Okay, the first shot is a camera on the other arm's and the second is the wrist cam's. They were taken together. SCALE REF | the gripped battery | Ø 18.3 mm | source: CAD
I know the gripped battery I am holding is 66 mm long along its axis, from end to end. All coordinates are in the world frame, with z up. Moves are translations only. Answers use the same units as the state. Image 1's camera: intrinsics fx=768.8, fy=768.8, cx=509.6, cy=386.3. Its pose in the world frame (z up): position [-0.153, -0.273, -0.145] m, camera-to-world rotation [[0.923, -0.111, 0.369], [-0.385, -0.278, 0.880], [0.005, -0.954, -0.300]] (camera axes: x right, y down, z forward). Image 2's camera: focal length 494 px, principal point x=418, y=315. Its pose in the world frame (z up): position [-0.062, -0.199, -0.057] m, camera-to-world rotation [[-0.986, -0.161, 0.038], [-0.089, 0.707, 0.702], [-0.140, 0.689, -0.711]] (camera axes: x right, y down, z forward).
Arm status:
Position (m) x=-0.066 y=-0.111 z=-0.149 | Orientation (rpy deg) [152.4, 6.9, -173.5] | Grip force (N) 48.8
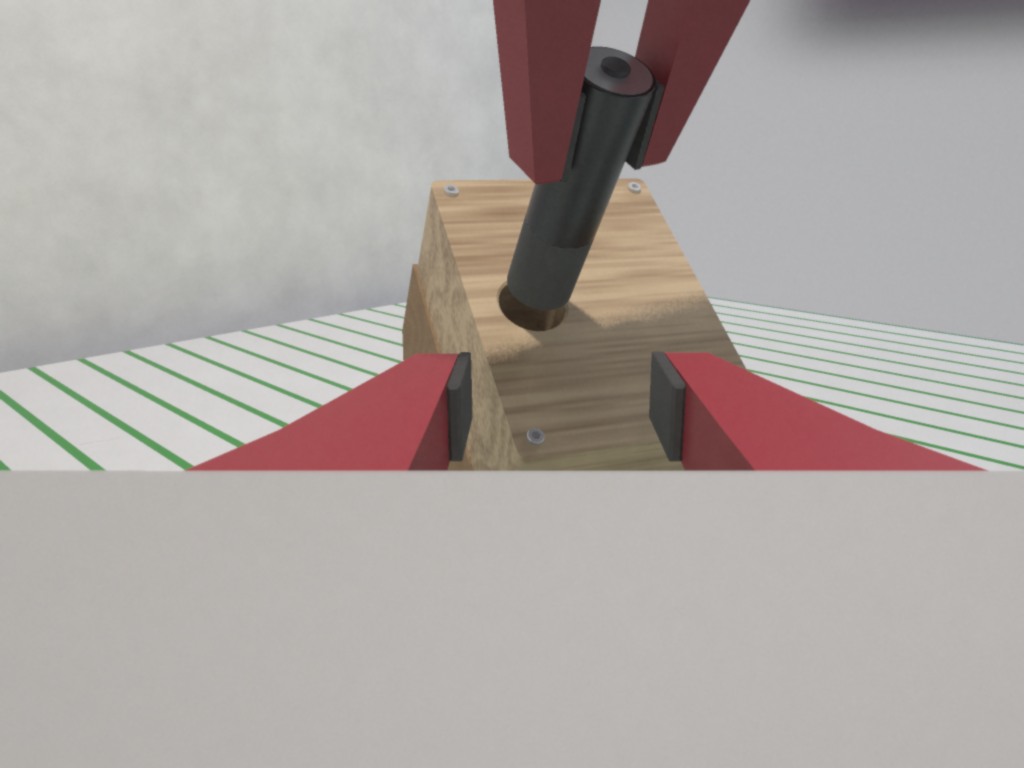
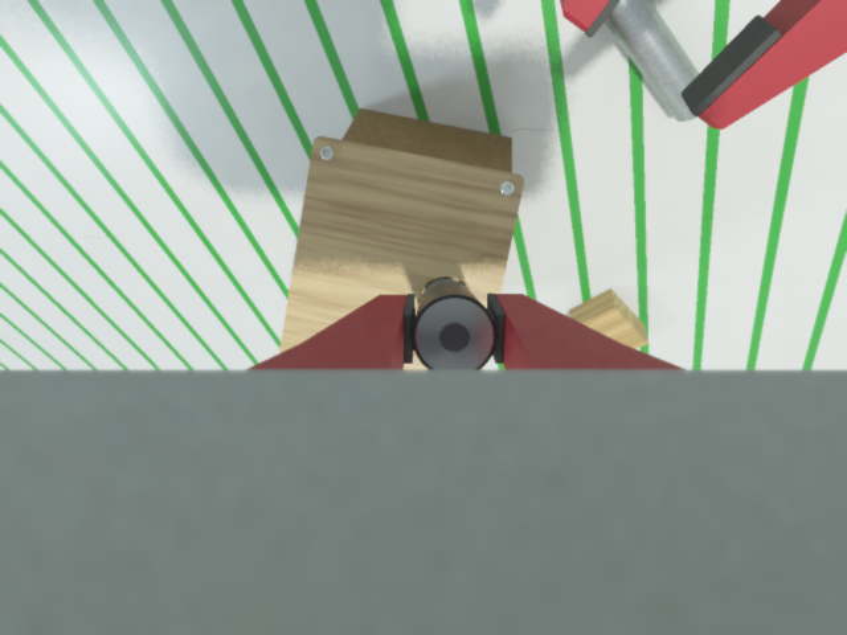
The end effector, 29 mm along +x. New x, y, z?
x=-0.037 y=-0.111 z=-0.149
